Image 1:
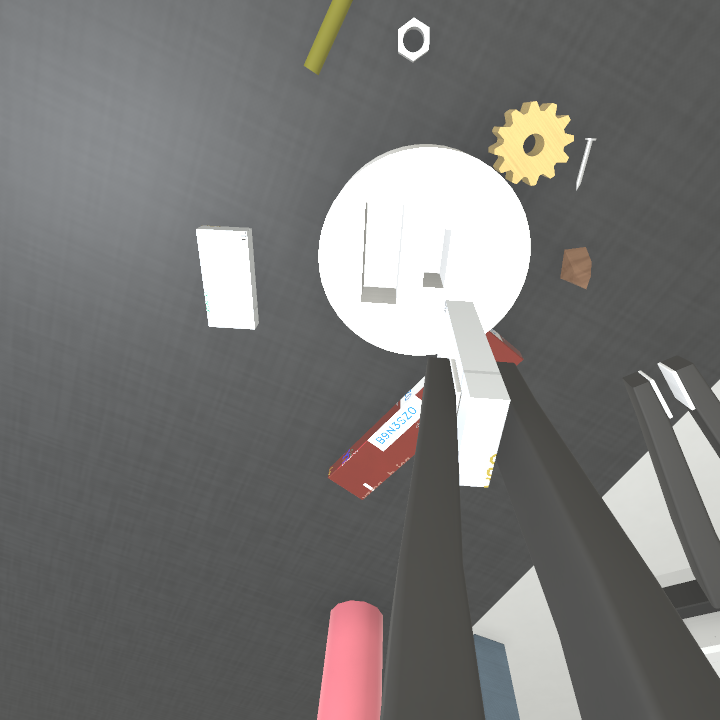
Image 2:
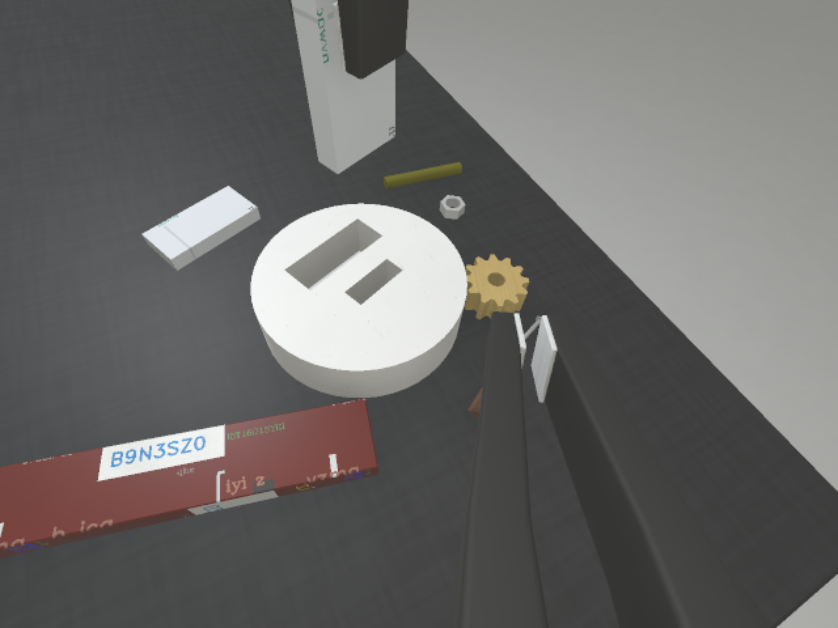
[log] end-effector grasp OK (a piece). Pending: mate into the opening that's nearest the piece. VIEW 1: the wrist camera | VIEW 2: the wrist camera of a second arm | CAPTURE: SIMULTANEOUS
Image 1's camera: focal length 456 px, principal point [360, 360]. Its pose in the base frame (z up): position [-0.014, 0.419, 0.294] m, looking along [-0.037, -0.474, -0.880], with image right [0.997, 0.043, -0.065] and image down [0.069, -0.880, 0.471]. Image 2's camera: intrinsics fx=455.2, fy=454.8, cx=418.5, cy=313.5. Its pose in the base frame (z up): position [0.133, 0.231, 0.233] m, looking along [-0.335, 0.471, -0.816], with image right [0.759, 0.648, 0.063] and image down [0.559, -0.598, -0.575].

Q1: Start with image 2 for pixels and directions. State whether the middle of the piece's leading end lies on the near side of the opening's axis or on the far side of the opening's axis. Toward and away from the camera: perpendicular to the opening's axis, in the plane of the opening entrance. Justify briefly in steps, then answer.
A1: Image 2: tip at [358, 148], opening at [374, 280]
Image 1: tip at [453, 337], opening at [436, 259]
Let g be the gap along the axis, d the offset away from image 2's camera, and s the offset to the right in image 2
s ≈ -5.0 mm
In image 2 it looks 52.6 mm out along the axis: 0.63 g + 0.77 d + 0.01 s = 52.6
In image 1 it looks 32.2 mm out along the axis: 0.28 g - 0.88 d - 0.37 s = 32.2
Solving: g = 90.5 mm, d = -5.7 mm
=> near side
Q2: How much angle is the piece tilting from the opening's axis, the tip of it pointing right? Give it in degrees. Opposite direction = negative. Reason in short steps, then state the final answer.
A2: Tip at [358, 148]
20 mm back along its center line: [354, 101]
If it were straight, that would be at [355, 100]
The difference has a component of 1.3 px left
At about 2.79 px/mm, that's 1.3 / 2.79 = 0.5 mm
Its back end leans asin(0.5 / 20) = 1° that way, so its tip points right
=> 1
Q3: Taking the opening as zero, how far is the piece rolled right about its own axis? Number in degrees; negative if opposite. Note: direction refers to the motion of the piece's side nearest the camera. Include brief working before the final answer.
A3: Across its tip, its midline runs from [328, 168] to [386, 130]
Matched to the opening, that would run from [328, 168] to [386, 130]
So it's rolled about 0°
=> 0
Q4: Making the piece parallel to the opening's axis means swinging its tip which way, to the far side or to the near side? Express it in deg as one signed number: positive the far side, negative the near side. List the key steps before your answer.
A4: Tip at [358, 148]
20 mm back along its center line: [354, 101]
If it were straight, that would be at [355, 100]
The difference has a component of 0.9 px to the near side
At about 1.52 px/mm, that's 0.9 / 1.52 = 0.6 mm
Its back end leans asin(0.6 / 20) = 2° that way, so its tip points to the far side
=> -2
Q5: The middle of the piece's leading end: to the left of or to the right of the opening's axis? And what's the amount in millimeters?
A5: 5.0 mm left
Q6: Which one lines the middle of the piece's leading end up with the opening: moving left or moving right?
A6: right
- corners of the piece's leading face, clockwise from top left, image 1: [445, 299], [472, 301], [460, 371], [435, 369]
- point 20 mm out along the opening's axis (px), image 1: [439, 269]
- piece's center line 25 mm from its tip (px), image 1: [460, 368]
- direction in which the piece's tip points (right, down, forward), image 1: [0.06, -0.50, 0.86]
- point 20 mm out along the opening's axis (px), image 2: [373, 257]
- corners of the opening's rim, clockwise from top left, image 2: [344, 292], [386, 258], [402, 270], [360, 304]
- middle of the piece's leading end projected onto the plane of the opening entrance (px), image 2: [365, 288]
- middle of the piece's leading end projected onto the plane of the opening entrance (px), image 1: [435, 271]
